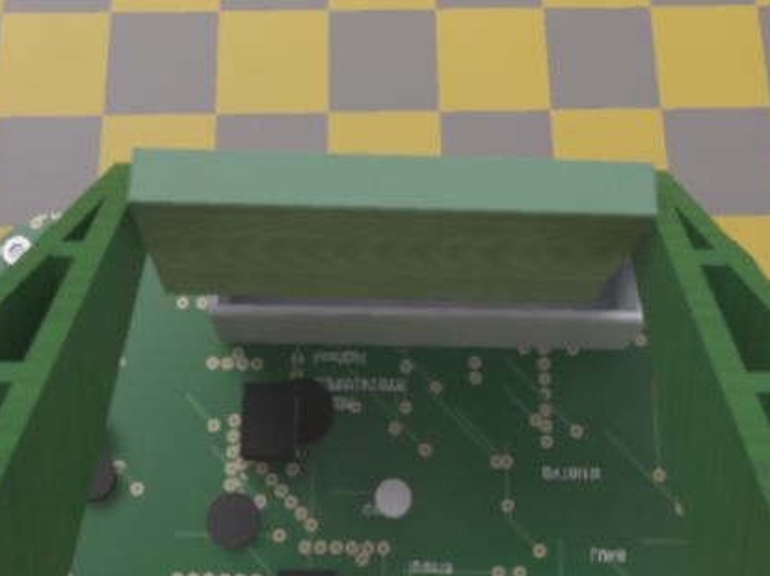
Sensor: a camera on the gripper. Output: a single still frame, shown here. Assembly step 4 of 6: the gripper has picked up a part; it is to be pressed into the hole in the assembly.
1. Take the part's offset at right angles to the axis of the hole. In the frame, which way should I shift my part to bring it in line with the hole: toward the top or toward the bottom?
top
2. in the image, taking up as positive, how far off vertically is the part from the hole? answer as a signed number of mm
-2 mm
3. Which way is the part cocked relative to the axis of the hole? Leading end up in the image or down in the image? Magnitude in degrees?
Up, 1°
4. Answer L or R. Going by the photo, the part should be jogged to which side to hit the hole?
R
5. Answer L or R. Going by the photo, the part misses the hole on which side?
L
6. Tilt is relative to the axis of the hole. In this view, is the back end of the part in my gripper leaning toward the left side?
No
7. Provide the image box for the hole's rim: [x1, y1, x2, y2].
[217, 244, 639, 311]
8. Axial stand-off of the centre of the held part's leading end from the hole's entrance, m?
Can't tell exactly when looking along the axis: about 0.000 to 0.018 m. A look from the side would settle it.
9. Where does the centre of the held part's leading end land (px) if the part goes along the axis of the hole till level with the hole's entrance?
(377, 291)
